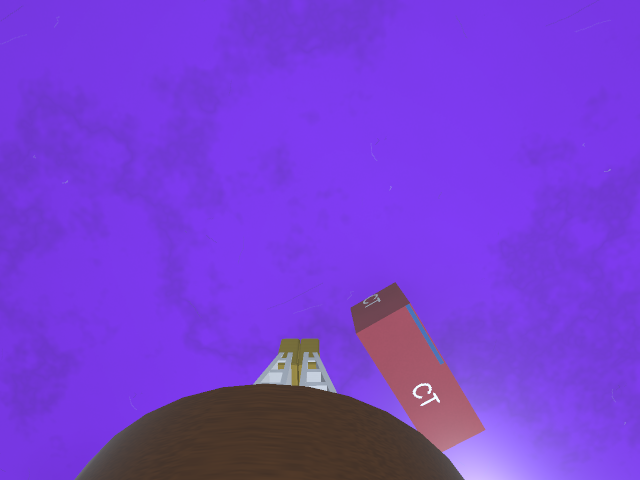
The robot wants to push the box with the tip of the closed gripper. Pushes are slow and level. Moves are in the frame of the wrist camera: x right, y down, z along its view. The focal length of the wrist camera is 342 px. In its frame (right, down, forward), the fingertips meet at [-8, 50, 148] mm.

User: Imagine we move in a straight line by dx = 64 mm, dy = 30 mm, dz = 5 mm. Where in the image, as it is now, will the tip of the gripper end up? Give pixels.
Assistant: [445, 417]

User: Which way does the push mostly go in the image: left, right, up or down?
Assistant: right

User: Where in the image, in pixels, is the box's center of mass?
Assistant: [413, 364]

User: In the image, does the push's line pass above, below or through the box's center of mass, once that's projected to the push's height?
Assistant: Below it

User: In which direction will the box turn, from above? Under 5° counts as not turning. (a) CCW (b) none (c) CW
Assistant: a
